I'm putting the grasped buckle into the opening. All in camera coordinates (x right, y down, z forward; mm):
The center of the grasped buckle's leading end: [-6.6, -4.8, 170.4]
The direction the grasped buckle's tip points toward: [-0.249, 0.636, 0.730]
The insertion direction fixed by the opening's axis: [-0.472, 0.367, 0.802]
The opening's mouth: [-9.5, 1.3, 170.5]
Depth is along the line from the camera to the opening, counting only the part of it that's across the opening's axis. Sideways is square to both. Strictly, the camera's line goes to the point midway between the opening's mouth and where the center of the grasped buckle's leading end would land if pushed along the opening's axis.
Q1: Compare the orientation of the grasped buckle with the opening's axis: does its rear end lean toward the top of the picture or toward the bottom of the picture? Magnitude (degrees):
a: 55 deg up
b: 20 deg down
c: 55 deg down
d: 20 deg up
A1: d

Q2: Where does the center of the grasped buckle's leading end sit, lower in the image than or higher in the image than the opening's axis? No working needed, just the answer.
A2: higher

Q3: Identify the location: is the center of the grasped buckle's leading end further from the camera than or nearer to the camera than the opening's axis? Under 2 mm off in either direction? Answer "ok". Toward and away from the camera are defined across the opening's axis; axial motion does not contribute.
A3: further
